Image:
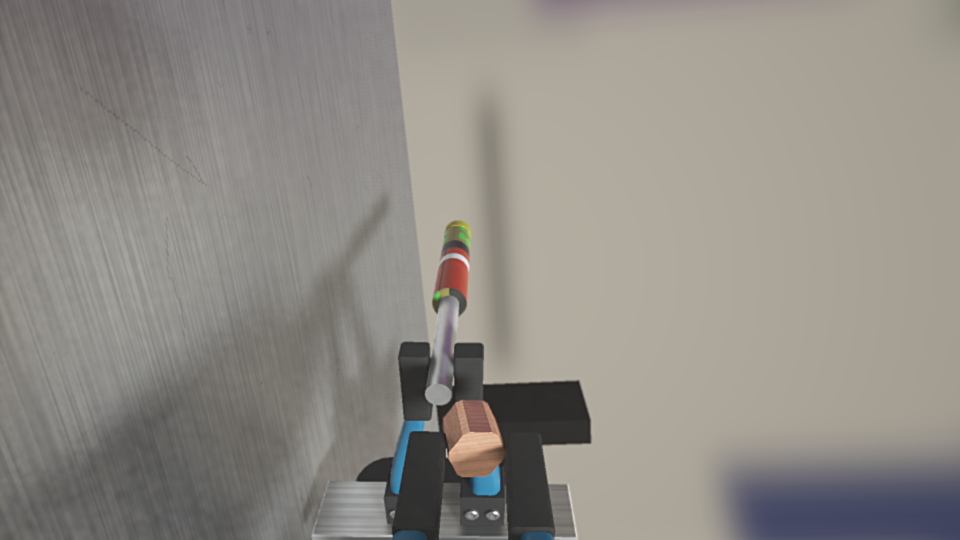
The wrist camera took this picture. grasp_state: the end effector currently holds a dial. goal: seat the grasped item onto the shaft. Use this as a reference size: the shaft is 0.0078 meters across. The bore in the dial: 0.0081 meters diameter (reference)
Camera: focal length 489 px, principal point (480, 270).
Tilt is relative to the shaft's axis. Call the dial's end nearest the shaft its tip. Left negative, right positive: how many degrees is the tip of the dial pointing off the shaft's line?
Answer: -10°
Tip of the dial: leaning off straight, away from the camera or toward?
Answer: Away
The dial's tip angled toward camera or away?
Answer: away
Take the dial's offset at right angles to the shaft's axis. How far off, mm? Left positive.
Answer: -9.2 mm
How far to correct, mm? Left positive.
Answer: 9.2 mm
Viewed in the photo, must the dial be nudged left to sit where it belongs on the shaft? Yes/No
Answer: Yes
